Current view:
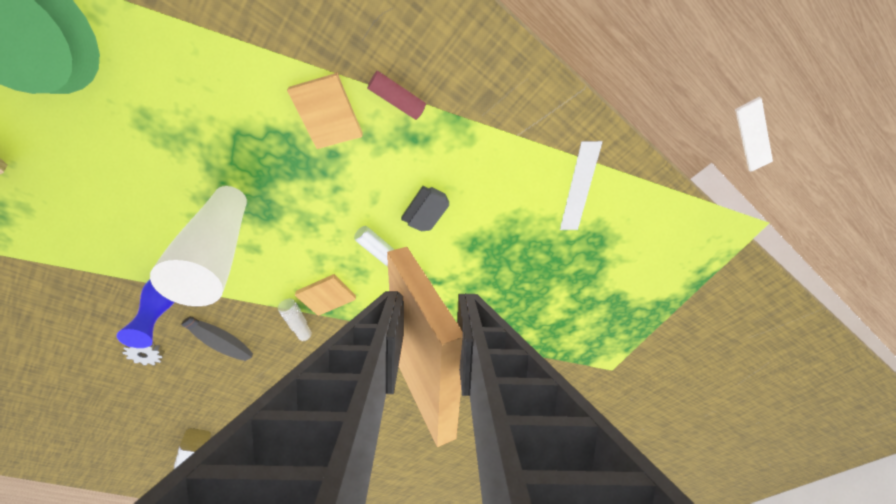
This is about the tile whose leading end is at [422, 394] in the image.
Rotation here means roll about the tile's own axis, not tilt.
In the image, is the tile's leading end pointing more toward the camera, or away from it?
Away
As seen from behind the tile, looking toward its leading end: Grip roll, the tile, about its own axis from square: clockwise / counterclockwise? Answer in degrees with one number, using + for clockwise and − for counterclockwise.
-26
